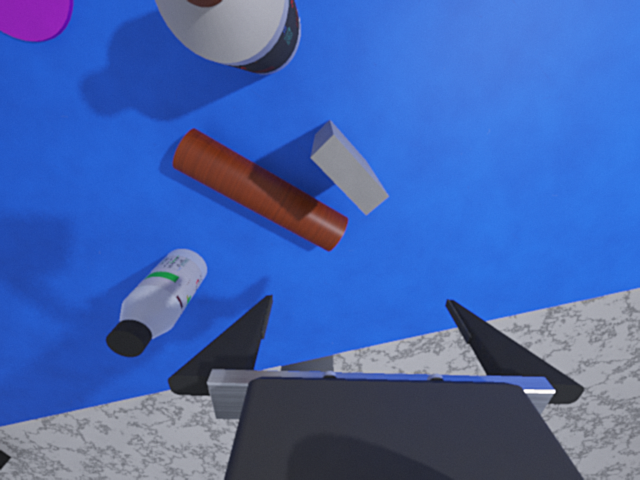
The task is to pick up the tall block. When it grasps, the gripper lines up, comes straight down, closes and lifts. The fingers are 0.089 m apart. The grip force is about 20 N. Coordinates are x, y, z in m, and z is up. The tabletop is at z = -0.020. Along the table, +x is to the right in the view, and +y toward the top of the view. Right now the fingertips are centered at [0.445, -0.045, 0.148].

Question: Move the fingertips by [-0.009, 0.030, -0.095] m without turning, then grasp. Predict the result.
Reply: A finger catches its edge, and pushes it aside.

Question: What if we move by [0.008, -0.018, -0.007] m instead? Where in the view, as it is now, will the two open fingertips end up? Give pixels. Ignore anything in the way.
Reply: [291, 315] and [449, 319]

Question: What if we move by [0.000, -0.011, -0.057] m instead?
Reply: [286, 259] and [411, 262]

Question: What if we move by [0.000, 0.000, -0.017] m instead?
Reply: [277, 278] and [433, 282]

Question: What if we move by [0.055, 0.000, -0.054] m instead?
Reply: [366, 248] and [497, 251]
